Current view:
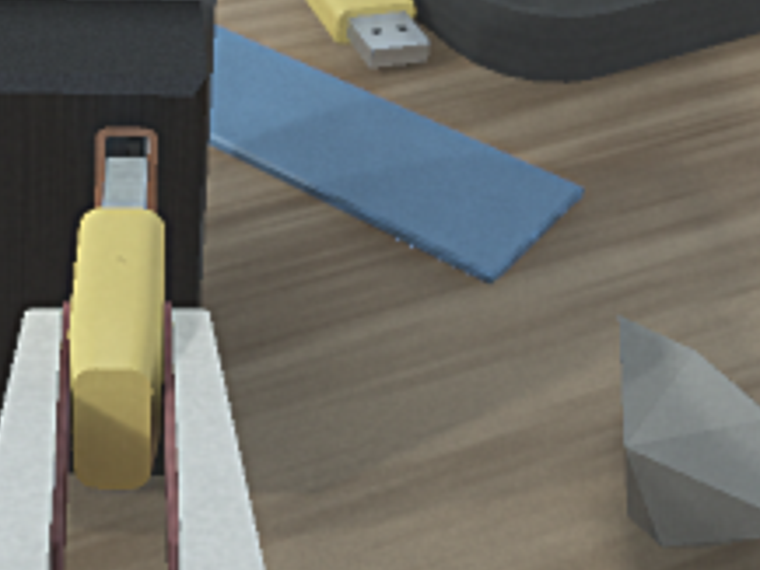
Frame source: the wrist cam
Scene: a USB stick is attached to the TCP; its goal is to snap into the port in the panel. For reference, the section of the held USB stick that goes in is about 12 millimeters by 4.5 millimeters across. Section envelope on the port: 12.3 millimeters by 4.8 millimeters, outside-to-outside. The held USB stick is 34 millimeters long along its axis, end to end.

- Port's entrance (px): (125, 181)
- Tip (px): (127, 202)
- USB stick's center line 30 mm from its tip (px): (114, 398)
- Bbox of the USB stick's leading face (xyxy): [106, 155, 148, 248]
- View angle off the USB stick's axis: 36.1°
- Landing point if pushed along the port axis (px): (127, 169)
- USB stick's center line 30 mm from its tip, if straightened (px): (127, 402)
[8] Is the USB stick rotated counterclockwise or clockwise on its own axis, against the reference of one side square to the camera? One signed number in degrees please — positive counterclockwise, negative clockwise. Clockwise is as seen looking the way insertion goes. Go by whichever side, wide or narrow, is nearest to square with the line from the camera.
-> +3.0
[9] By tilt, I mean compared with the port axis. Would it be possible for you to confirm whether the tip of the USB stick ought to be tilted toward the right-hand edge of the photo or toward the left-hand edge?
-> It ought to be tilted toward the left-hand edge.
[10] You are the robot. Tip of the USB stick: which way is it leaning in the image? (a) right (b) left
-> a
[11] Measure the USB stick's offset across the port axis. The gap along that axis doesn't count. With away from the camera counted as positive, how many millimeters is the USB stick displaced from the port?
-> -2 mm
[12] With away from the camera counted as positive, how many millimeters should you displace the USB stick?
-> 2 mm
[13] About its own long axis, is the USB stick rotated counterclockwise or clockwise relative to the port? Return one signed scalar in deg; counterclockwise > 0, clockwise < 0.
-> +1.2
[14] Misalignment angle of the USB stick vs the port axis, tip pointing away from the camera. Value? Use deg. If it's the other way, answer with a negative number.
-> +0.8
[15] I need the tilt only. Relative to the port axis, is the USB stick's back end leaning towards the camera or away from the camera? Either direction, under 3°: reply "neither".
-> neither
